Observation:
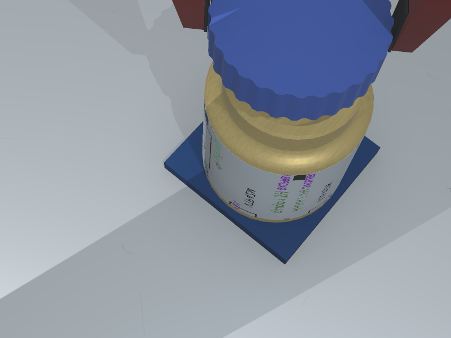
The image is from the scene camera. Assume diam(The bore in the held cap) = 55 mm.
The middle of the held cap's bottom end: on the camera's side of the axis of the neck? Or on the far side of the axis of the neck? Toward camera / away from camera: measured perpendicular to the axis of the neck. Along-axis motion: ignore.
Camera's side

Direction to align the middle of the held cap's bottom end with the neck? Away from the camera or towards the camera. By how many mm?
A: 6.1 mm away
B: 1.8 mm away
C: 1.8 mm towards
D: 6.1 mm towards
B

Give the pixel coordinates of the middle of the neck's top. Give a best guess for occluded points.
x=295, y=72

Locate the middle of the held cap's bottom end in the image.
x=295, y=41

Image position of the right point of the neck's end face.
x=363, y=88

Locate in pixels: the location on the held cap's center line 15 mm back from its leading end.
x=301, y=16

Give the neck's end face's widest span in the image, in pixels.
140 px

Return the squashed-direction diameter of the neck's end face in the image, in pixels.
121 px

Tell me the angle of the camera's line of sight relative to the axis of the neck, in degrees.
30°

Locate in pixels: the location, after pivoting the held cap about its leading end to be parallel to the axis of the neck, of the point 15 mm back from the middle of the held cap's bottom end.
x=301, y=17
